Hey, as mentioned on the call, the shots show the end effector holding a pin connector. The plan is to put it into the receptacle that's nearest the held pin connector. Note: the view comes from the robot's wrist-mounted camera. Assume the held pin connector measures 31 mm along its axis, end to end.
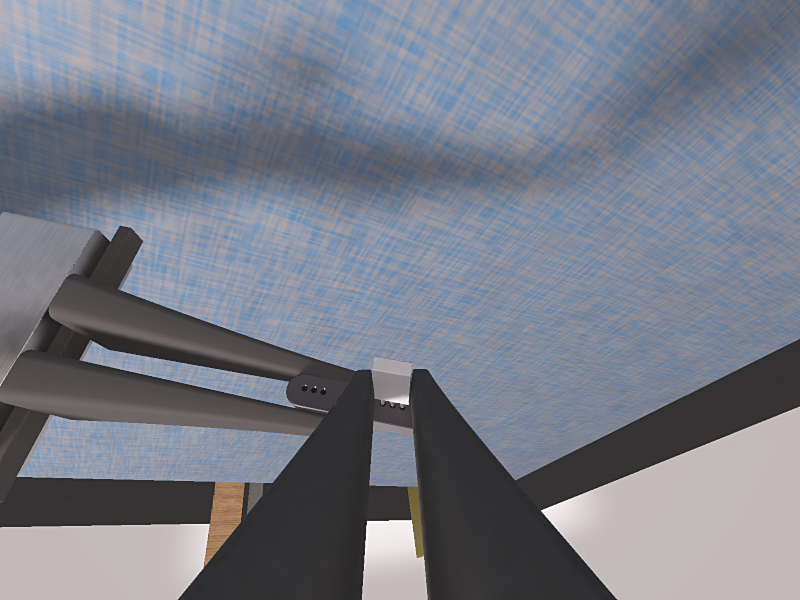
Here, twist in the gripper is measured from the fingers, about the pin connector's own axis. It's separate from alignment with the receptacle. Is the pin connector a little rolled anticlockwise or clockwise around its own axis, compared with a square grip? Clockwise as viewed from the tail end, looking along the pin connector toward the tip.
Clockwise
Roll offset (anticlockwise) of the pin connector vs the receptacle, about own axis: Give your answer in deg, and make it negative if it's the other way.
0
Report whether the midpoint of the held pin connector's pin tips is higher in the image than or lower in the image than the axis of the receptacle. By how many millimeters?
0 mm
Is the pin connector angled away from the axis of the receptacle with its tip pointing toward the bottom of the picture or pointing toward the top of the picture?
Down
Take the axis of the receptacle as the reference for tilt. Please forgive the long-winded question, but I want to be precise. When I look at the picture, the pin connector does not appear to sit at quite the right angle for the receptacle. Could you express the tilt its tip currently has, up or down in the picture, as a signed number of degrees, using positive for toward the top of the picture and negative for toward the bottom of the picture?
-9°
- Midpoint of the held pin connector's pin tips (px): [392, 404]
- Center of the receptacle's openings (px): [392, 405]
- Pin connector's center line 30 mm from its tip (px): [392, 367]
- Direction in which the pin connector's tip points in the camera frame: [-0.01, 0.57, 0.82]
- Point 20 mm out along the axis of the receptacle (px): [392, 391]
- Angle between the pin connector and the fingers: 46 deg
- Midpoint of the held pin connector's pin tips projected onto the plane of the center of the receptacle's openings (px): [392, 405]
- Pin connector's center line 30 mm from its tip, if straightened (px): [392, 382]
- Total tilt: 9 deg
